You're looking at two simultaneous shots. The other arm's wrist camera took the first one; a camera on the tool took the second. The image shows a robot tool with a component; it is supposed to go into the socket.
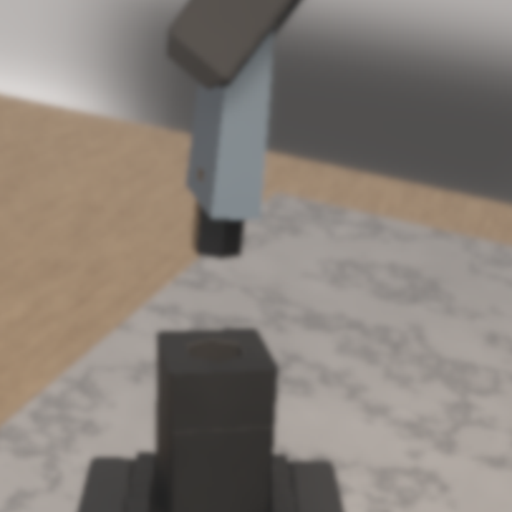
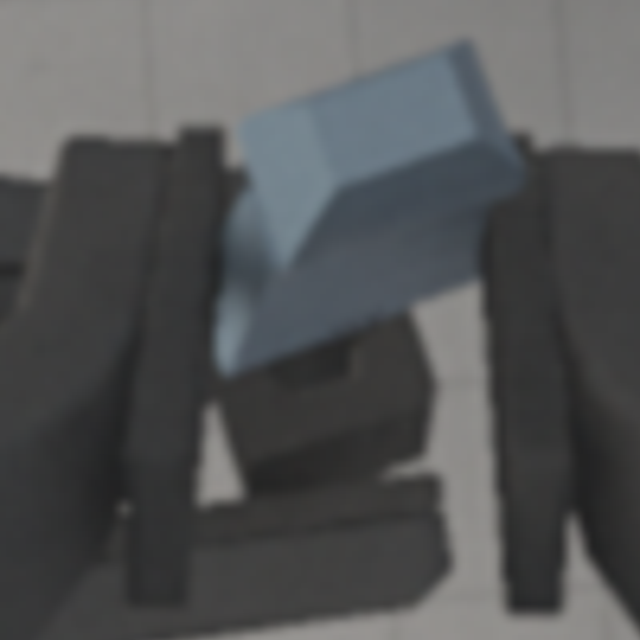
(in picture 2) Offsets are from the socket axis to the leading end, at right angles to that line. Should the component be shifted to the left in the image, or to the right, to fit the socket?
It should be shifted to the left.
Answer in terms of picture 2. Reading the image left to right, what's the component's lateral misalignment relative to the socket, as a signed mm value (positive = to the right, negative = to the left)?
+1.4 mm
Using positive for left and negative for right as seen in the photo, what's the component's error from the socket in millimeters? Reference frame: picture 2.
-1.4 mm
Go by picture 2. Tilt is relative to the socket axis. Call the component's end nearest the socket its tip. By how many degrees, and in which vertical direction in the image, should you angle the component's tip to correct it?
4° down
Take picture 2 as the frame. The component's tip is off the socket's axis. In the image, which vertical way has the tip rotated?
Up
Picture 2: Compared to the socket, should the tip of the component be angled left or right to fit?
Right.
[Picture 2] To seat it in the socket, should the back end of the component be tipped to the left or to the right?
left
